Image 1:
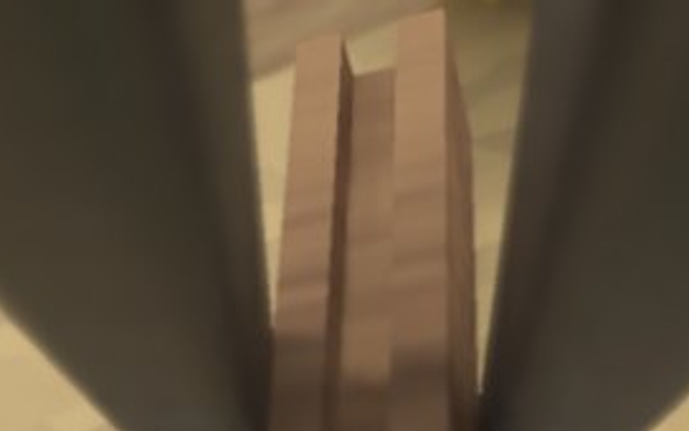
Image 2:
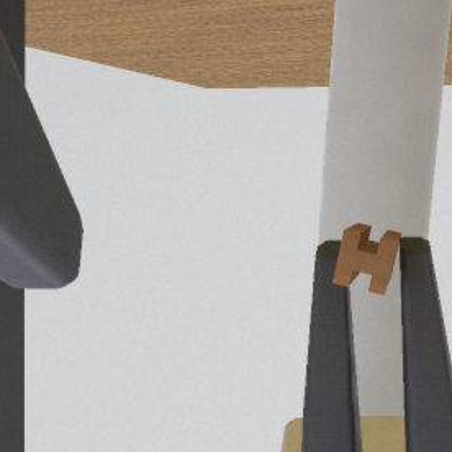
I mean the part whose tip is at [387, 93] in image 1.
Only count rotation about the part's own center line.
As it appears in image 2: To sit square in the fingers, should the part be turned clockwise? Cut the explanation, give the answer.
No

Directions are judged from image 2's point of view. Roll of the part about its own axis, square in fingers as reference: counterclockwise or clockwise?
Clockwise

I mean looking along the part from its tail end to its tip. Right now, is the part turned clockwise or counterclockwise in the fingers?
Counterclockwise

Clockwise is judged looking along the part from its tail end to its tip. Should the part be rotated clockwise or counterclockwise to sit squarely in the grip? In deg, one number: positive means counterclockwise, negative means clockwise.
-15
